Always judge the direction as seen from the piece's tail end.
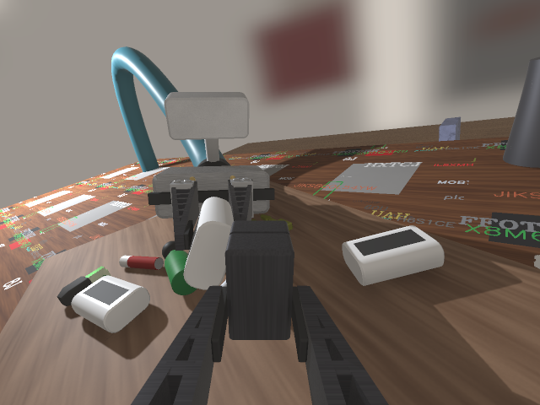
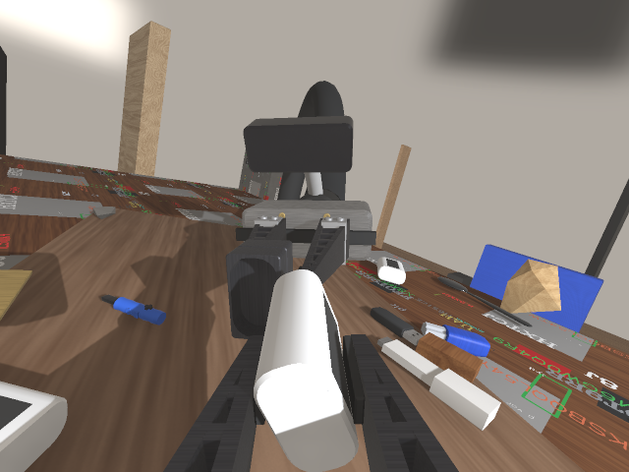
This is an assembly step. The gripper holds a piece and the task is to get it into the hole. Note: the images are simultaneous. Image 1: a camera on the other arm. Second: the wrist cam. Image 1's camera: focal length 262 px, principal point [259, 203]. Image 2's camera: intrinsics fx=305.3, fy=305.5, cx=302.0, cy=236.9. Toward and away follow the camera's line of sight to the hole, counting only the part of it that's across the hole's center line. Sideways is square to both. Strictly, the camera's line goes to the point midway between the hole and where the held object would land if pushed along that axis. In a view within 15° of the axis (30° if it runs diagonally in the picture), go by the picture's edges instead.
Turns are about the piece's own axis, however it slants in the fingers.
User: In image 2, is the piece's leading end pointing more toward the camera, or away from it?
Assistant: Away
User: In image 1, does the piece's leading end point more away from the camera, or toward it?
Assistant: Toward
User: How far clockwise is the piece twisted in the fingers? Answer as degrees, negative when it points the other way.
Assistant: -20
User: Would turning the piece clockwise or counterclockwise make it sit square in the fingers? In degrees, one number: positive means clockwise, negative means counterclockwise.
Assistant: 20
